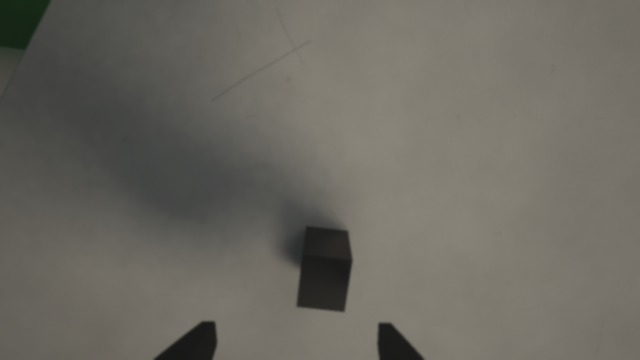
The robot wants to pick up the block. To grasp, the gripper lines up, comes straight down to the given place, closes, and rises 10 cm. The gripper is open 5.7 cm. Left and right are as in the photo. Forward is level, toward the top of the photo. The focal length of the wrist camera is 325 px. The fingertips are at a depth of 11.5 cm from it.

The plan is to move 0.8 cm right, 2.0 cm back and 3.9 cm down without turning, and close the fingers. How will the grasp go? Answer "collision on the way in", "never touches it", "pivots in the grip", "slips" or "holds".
never touches it
